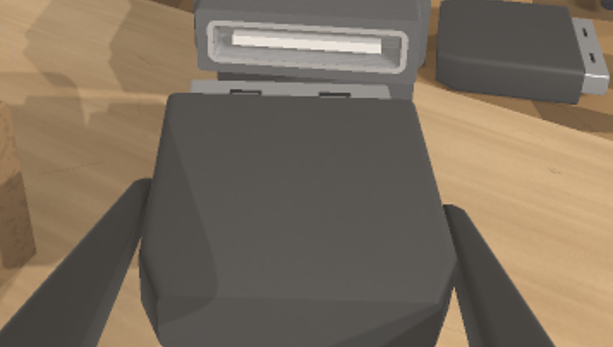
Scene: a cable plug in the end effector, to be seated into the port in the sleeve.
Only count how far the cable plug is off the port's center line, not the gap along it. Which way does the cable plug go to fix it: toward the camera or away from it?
Toward the camera, 4.4 mm.

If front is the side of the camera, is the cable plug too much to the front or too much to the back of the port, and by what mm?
Too much to the back, 4.4 mm.

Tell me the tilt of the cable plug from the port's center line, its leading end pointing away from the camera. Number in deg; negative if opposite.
-2

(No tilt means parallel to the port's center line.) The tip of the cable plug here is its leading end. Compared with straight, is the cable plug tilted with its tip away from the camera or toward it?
It's tilted with its tip toward the camera.

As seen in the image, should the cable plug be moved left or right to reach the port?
Right

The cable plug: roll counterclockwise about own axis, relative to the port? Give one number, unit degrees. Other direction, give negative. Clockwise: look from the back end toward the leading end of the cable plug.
-2

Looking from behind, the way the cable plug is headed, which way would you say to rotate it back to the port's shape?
Counterclockwise.

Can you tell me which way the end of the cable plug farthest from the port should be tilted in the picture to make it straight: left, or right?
Left
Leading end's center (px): x=288, y=96
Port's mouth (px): x=305, y=46
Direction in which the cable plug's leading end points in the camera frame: [0.01, -0.50, 0.87]
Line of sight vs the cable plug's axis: 37°
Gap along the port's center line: 9.3 mm
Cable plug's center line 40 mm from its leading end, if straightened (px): x=256, y=289
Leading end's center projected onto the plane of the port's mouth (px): x=293, y=66
